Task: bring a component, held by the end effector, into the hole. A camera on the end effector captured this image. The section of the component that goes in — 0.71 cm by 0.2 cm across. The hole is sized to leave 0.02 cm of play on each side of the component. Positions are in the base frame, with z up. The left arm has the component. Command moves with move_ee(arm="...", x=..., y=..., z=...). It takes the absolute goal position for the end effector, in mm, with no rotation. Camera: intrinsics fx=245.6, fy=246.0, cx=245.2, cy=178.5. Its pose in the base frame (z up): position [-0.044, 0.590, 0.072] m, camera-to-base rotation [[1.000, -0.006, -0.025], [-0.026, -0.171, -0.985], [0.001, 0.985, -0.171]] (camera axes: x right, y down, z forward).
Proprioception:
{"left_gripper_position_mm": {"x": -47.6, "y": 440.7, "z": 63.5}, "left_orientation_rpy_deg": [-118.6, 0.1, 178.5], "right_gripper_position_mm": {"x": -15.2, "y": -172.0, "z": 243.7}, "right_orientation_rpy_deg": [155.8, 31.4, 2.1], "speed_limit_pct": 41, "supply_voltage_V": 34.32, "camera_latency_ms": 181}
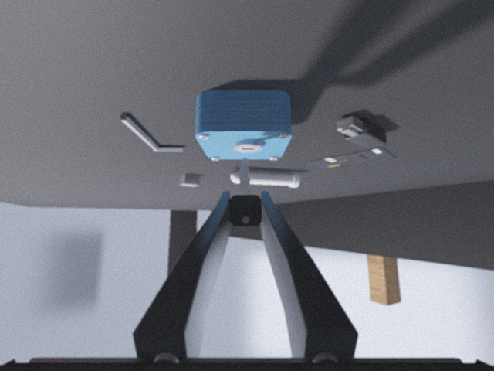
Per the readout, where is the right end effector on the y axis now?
-172.0
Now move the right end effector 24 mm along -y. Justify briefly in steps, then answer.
Now at {"x": -15.2, "y": -172.0, "z": 243.7}
Move by {"x": 0.0, "y": -24.0, "z": 0.0}
x: -15.2 + 0.0 = -15.2
y: -172.0 - 24.0 = -196.0
z: 243.7 + 0.0 = 243.7
Answer: move_ee(arm="right", x=-15.2, y=-196.0, z=243.7)
